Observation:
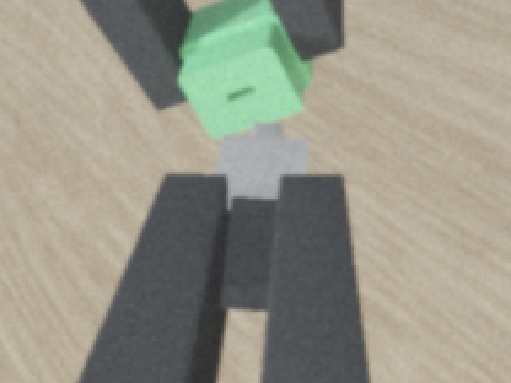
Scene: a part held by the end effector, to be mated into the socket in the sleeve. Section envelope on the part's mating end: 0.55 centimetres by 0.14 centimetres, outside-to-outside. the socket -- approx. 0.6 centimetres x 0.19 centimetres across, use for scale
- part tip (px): x=267, y=125
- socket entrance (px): x=240, y=94
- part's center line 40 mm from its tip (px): x=247, y=278
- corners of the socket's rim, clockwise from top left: x=224, y=95, x=252, y=85, x=256, y=93, x=228, y=102
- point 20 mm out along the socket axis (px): x=226, y=163
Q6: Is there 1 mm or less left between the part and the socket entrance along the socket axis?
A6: no
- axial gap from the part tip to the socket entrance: 11.1 mm
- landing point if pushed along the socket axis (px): x=273, y=89
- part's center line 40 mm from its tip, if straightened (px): x=240, y=309
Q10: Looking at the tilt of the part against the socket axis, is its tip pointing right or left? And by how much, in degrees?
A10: 0°
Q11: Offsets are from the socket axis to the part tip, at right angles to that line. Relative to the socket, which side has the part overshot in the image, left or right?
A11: Right
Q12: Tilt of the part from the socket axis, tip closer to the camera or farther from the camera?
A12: farther
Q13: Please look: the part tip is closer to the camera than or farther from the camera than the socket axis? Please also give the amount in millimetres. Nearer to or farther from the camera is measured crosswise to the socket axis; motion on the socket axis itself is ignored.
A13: closer, 2.4 mm
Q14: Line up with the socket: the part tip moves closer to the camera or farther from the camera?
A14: farther
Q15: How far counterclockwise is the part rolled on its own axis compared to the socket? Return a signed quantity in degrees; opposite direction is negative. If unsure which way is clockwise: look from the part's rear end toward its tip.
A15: -27
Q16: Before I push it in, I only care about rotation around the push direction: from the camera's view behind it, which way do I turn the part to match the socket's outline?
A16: Counterclockwise
